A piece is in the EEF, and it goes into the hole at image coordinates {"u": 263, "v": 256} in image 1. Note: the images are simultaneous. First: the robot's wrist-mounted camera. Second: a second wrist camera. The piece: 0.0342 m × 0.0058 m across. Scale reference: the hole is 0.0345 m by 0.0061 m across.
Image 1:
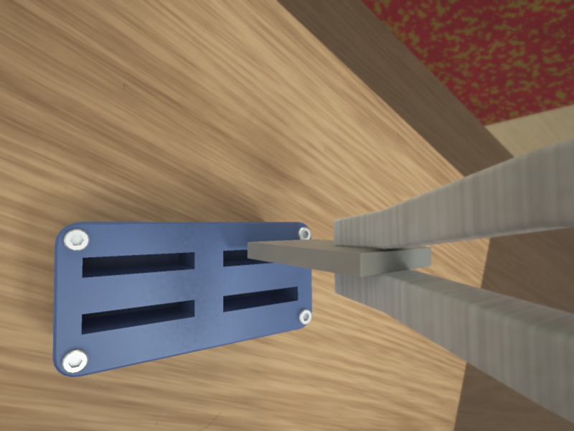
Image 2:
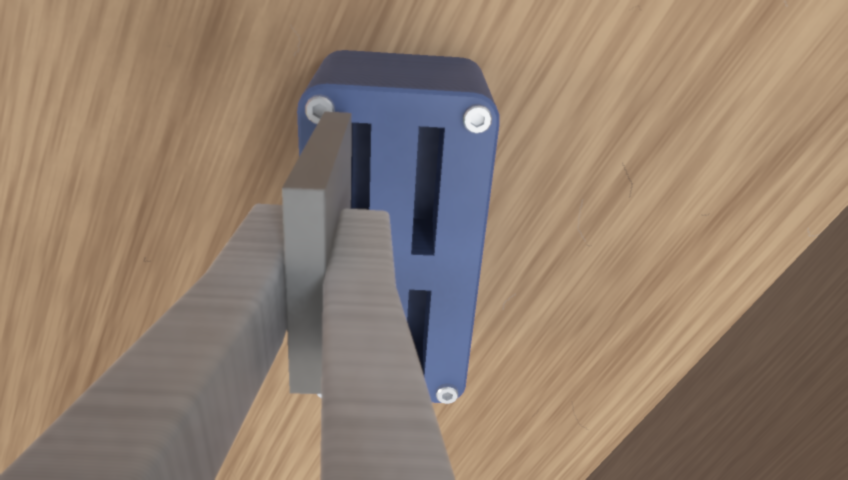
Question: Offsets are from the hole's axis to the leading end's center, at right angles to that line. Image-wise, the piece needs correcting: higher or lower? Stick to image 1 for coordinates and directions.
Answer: Lower
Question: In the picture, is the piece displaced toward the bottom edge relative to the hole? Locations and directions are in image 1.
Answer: No
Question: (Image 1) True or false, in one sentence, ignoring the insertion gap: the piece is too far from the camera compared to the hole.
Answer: True, it is too far from the camera.
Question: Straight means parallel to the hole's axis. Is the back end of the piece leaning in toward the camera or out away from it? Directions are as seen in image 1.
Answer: away
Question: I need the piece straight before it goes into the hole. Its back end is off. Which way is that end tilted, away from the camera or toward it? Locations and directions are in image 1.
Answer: Away from the camera.
